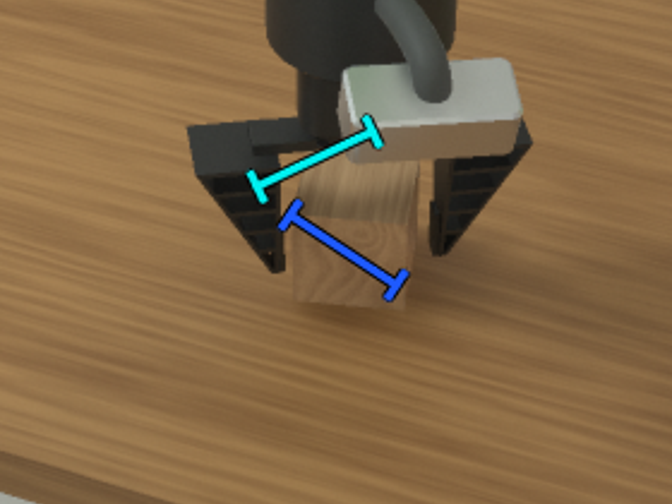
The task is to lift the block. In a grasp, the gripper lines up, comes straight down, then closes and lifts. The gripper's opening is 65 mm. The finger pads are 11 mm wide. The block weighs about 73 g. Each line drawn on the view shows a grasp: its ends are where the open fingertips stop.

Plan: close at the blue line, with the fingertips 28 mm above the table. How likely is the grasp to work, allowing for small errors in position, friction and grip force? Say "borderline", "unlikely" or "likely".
unlikely
